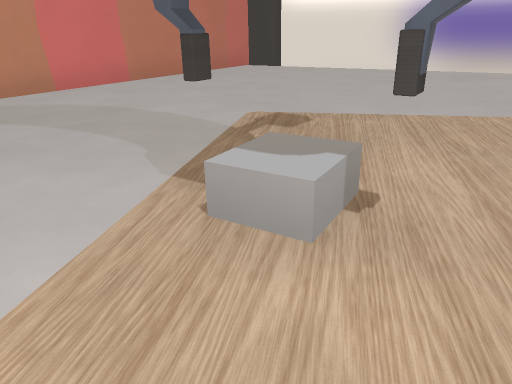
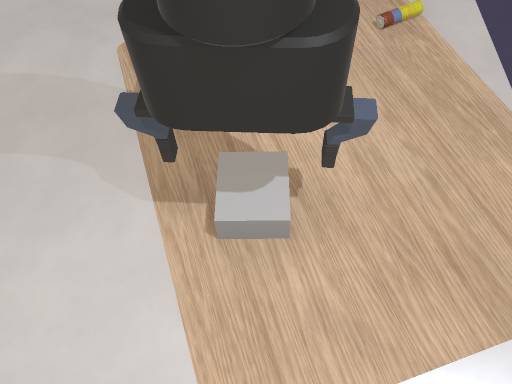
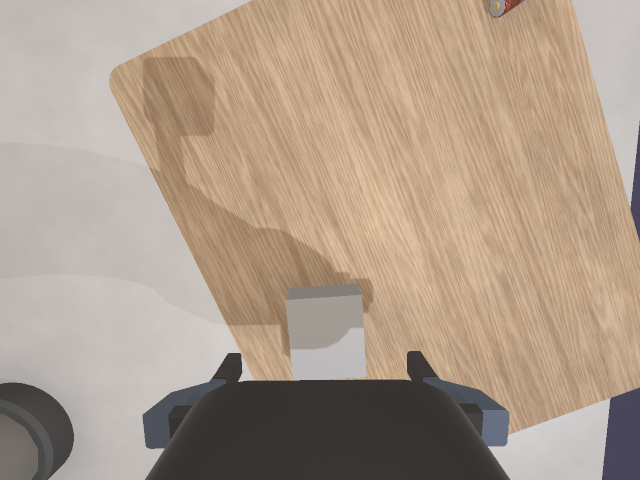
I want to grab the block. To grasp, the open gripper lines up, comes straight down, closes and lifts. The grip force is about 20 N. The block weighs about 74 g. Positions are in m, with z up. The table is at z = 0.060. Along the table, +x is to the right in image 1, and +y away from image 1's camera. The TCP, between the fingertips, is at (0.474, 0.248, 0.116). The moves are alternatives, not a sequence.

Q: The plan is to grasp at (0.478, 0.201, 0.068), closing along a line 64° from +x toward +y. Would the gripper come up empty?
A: Yes.

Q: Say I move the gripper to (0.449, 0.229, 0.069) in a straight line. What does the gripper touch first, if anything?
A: Nothing

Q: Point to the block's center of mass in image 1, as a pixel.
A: (287, 178)

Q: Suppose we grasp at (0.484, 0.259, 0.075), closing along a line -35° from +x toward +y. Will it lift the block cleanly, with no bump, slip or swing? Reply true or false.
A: true

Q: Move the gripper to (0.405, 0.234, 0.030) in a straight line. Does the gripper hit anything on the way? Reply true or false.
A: true

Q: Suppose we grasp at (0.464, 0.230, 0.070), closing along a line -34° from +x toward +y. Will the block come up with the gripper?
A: Yes.

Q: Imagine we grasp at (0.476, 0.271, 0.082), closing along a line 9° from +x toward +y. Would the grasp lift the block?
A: No

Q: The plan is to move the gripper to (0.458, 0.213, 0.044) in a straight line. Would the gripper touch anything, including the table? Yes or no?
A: Yes

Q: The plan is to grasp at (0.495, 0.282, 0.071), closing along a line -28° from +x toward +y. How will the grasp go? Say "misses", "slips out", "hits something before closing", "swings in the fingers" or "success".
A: misses

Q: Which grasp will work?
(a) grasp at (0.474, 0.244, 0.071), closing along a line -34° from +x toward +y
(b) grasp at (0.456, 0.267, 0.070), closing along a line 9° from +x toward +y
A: (a)
